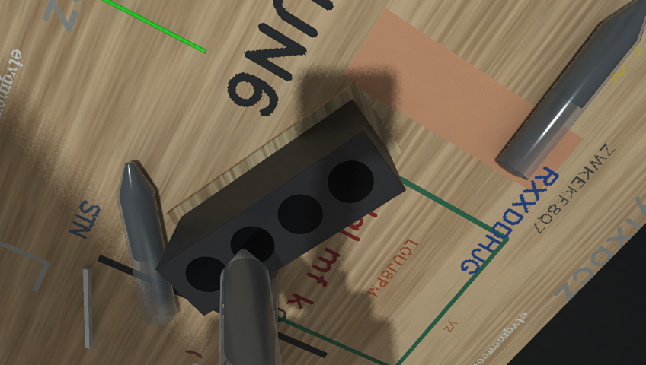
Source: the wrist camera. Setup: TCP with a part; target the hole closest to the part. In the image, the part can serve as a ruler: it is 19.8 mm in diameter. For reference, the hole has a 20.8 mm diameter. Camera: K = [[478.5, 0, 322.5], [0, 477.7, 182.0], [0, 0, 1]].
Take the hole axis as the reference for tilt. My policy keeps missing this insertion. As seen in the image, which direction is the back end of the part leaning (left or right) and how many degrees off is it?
Right, 8.6 degrees

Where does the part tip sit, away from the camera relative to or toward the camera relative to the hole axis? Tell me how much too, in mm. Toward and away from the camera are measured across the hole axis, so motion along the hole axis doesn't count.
3.3 mm toward

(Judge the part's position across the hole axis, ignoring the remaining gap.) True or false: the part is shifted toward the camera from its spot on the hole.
True

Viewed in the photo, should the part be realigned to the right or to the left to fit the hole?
Right

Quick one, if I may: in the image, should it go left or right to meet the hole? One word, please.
right
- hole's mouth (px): (252, 245)
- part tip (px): (243, 254)
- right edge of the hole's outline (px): (274, 249)
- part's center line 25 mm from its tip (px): (245, 289)
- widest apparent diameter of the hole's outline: 44 px
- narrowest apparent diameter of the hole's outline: 37 px
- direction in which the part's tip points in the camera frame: [-0.19, -0.42, 0.89]

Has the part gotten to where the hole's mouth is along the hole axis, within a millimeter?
no
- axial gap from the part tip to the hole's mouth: 13.3 mm
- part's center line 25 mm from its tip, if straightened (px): (235, 289)
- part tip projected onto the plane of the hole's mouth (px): (246, 238)
